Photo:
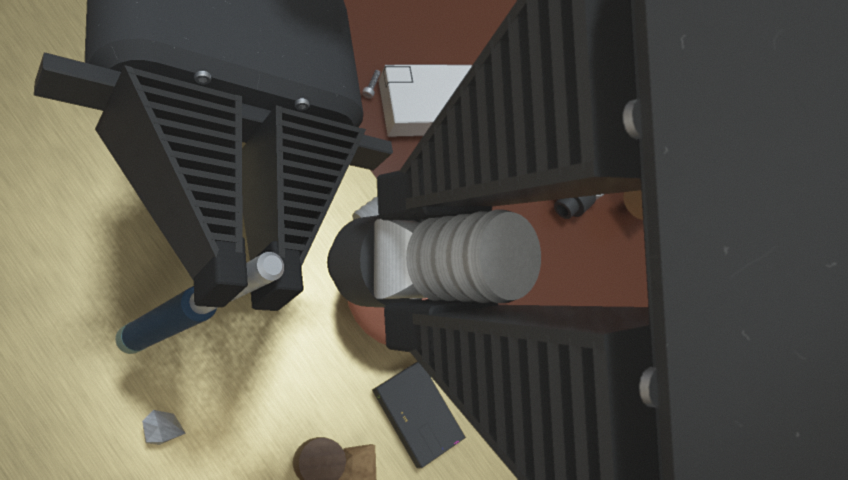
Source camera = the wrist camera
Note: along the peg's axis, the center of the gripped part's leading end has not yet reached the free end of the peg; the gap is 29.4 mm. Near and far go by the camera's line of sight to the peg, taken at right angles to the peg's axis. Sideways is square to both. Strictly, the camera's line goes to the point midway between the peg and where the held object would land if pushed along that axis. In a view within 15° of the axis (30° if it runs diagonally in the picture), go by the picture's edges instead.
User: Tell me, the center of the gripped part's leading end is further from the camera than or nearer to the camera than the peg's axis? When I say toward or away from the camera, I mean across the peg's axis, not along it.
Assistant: further

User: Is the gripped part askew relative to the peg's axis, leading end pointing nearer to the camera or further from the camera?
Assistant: further

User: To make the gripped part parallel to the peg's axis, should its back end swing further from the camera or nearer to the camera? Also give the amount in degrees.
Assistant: further, 5°

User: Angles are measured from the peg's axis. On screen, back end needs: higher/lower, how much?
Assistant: Higher, 11°

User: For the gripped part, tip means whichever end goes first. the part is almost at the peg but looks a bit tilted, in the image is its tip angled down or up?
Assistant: its tip is angled up.

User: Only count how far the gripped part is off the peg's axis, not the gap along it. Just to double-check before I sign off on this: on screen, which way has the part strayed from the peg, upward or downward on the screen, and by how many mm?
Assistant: Downward, 8 mm

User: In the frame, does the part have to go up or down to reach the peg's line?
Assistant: It has to go up in the frame.

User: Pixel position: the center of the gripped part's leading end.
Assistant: [350, 262]

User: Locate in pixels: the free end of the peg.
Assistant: [272, 265]

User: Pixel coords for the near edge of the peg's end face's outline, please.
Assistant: [264, 268]

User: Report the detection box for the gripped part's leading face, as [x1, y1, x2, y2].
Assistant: [326, 235, 372, 290]

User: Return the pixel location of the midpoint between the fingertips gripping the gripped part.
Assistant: [415, 259]

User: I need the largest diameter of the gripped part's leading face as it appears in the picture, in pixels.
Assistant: 55 px

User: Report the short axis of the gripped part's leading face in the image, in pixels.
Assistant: 47 px

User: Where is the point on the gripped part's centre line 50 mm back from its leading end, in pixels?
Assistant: [487, 256]

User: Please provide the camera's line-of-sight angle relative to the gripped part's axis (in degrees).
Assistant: 32°

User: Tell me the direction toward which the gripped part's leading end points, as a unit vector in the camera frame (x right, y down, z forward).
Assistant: [-0.62, 0.04, 0.78]

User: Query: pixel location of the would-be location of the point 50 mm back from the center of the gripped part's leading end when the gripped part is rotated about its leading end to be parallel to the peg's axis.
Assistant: [483, 203]

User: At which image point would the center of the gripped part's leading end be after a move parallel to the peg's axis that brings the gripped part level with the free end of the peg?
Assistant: [296, 286]
